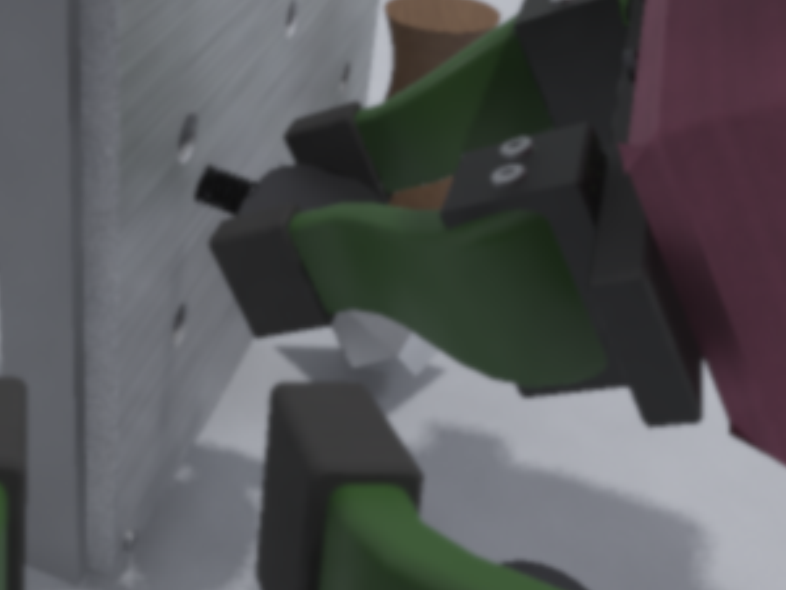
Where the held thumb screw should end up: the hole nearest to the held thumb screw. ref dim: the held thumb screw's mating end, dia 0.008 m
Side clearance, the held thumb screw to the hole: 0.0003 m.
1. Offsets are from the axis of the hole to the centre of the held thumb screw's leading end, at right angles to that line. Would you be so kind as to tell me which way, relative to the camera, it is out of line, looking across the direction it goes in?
Away from the camera

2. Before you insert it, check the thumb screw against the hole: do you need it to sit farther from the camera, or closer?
Closer

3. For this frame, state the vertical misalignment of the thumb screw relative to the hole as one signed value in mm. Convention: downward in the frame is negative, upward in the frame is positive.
-7.7 mm

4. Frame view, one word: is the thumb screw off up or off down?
down

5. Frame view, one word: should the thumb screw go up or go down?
up

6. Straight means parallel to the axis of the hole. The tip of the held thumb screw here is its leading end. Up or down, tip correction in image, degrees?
Down 8°

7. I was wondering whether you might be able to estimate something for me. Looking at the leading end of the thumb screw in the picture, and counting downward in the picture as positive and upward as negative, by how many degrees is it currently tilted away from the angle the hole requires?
-8°

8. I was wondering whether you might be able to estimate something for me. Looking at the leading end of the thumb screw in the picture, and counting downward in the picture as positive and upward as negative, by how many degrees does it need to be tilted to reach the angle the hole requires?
+8°
